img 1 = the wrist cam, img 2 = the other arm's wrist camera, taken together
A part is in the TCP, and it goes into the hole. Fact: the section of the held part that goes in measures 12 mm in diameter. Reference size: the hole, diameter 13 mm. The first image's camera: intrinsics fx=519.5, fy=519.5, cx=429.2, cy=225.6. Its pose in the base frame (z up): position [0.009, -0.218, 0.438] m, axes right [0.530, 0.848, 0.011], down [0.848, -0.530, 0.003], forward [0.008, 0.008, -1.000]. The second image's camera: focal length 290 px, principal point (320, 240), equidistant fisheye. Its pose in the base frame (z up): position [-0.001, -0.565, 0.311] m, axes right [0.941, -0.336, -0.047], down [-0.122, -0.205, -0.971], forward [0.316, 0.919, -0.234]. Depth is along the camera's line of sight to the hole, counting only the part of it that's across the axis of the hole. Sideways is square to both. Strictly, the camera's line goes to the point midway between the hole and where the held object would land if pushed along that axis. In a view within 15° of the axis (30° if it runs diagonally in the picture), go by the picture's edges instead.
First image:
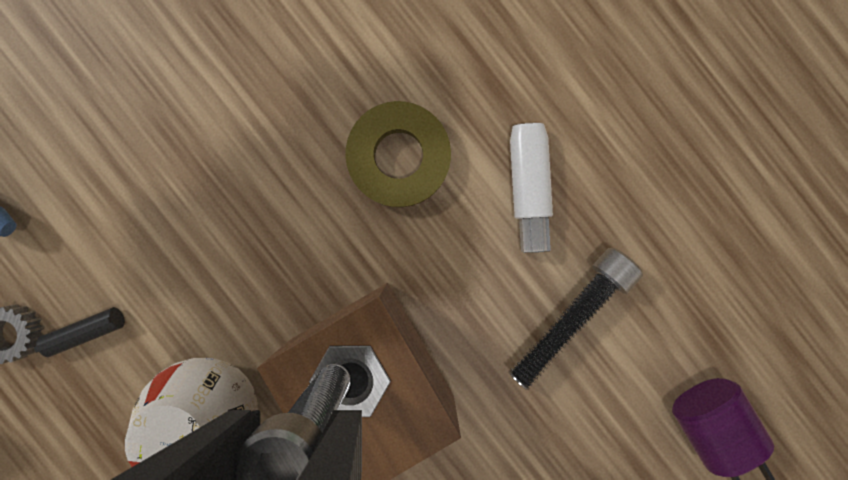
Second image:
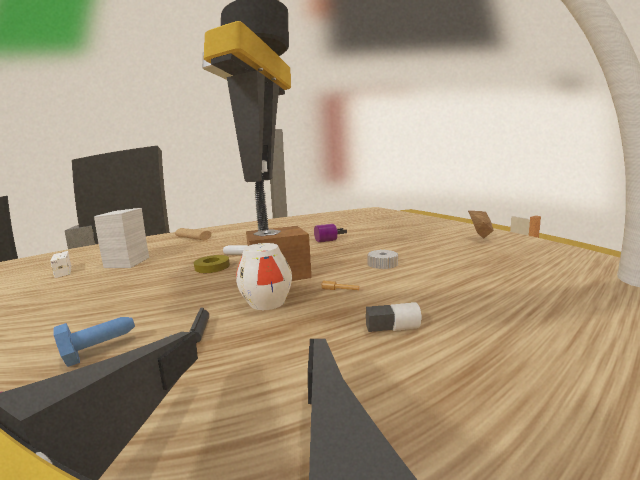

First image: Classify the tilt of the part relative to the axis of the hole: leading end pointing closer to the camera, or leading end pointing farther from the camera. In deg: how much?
Farther, 0.3°
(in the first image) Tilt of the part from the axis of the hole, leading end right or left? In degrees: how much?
Right, 0.8°
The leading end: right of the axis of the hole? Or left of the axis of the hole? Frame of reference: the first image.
Left
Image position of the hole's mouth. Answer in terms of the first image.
(349, 382)
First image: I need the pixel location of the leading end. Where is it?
(333, 380)
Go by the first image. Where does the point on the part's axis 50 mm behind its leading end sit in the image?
(298, 436)
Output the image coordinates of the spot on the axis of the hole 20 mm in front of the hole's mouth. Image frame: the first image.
(340, 401)
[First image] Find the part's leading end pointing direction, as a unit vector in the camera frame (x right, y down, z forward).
[0.00, 0.01, 1.00]
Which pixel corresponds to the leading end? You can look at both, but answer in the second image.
(263, 230)
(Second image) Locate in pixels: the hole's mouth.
(267, 232)
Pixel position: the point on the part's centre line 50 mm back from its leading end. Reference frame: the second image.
(258, 181)
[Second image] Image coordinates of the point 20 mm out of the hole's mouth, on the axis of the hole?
(265, 213)
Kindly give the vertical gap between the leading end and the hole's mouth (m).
0.003 m
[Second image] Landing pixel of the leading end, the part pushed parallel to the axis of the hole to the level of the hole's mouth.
(263, 233)
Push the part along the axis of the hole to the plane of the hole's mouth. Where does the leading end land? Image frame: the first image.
(335, 377)
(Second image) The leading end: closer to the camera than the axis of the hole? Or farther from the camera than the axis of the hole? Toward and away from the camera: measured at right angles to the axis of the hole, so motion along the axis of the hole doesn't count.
Closer
